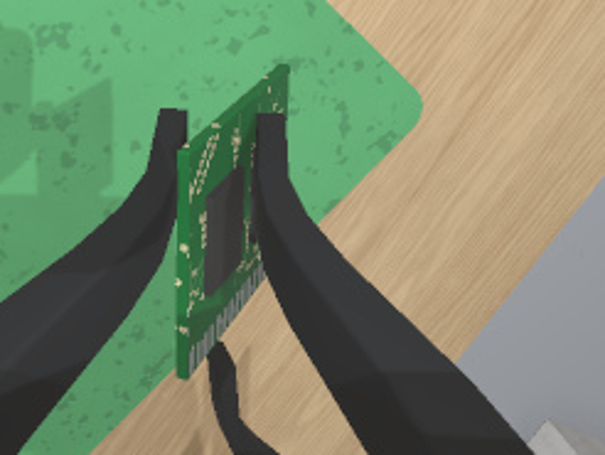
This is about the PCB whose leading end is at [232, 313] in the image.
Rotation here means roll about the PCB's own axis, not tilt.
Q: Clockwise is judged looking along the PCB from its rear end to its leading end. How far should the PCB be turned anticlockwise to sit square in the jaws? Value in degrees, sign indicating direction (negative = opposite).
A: +23

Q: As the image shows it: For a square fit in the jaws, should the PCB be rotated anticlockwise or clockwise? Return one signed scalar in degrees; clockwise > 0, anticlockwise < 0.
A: -23

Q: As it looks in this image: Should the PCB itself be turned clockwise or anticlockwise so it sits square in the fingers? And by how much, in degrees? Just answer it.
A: 23° anticlockwise

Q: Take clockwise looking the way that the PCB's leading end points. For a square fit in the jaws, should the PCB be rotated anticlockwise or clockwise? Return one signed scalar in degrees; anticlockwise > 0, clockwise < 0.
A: +23
